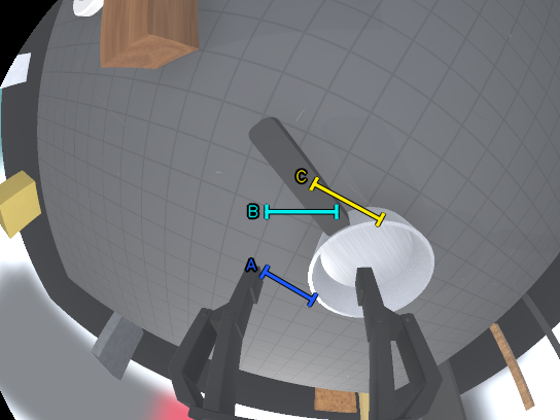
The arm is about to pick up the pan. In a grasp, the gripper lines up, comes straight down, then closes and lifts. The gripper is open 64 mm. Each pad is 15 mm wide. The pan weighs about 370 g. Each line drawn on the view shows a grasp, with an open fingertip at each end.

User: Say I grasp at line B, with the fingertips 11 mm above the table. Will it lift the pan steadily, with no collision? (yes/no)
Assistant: no
